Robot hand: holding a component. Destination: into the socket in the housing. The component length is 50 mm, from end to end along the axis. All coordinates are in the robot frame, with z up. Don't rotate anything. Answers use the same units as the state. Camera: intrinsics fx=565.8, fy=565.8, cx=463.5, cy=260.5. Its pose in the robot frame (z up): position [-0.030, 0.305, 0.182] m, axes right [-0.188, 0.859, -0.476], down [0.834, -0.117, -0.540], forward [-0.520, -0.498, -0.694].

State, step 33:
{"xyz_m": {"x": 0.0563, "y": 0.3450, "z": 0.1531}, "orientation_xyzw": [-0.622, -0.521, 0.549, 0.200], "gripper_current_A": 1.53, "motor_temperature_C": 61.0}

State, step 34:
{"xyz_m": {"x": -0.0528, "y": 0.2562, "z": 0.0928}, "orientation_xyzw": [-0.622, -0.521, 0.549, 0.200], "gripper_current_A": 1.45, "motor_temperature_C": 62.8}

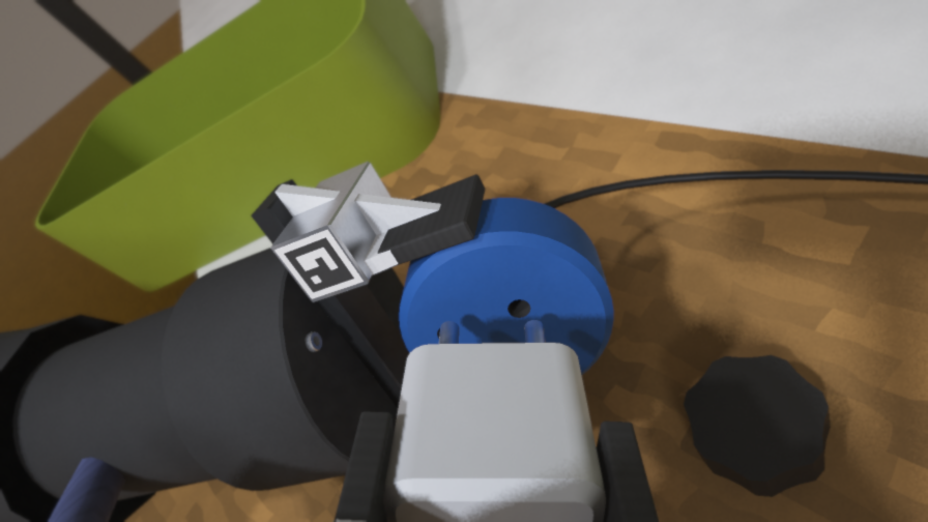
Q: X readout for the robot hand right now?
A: -0.0528
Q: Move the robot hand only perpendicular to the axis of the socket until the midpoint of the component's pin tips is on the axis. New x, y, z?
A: {"x": -0.0506, "y": 0.2528, "z": 0.0900}
